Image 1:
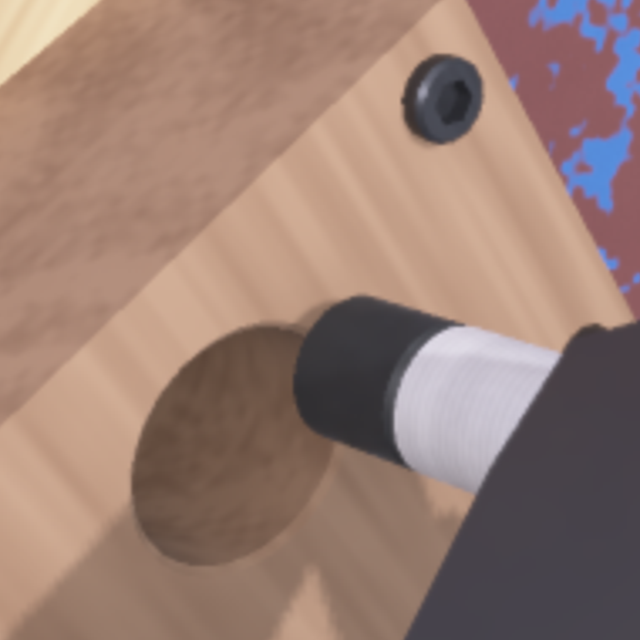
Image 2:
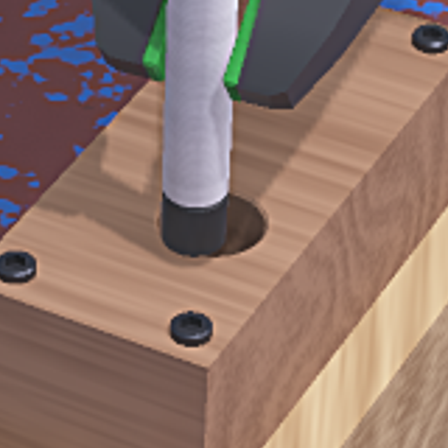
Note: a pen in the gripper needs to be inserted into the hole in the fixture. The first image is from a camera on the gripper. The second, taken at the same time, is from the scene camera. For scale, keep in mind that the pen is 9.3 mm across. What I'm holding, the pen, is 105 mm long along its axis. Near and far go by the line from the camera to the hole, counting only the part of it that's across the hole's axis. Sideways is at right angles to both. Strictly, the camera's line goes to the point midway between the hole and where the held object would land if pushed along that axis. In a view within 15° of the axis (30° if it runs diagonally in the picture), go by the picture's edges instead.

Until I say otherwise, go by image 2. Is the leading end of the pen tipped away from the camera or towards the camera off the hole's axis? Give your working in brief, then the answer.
Leading end at x=193, y=239
30 mm back along its center line: x=199, y=78
If it were straight, that would be at x=200, y=66
The difference has a component of 11.2 px towards the camera
At about 4.24 px/mm, that's 11.2 / 4.24 = 2.6 mm
Its back end leans asin(2.6 / 30) = 5° that way, so its leading end points away from the camera
Final answer: Away
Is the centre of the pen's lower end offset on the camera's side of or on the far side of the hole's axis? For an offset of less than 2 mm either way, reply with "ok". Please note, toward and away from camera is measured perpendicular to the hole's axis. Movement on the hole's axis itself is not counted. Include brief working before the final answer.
Image 2: leading end at x=193, y=239, hole at x=211, y=221
Image 1: leading end at x=340, y=363, hole at x=245, y=448
Let g be the gap along the axis, d the offset away from image 2's camera, and s the offset to the right in image 2
s ≈ -2.5 mm
In image 2 it looks -2.7 mm out along the axis: 0.79 g + 0.61 d = -2.7
In image 1 it looks -7.5 mm across the axis (down is positive): 0.99 d + 0.16 s = -7.5
Solving: g = 2.1 mm, d = -7.2 mm
Final answer: Camera's side
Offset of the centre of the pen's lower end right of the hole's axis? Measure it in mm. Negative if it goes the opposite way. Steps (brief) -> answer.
Leading end at x=193, y=239, hole at x=211, y=221
Gap along the axis ≈ 2.1 mm
Pushed straight in, it lands at x=192, y=251
Its miss has a component of 17.3 px left
Scale that way ≈ 6.93 px/mm
Offset = 17.3 / 6.93 = 2.5 mm
Final answer: -2.5
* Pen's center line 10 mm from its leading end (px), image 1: x=445, y=399
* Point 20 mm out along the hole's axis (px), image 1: x=448, y=565
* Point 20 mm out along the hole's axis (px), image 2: x=216, y=108
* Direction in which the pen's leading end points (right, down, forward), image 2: [0.03, 0.67, 0.74]
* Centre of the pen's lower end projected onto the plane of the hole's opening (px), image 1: x=321, y=353
